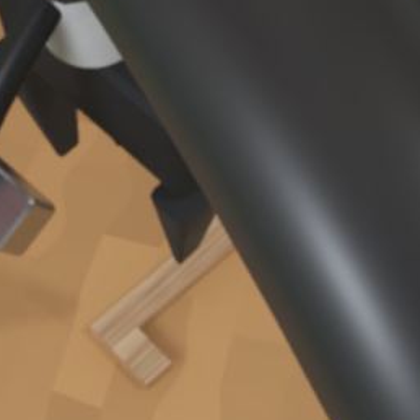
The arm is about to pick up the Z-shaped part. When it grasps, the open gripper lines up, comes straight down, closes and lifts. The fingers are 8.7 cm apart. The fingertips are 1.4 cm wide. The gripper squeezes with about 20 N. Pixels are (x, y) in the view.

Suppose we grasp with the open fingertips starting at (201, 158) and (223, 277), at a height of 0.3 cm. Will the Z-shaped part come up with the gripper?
No.
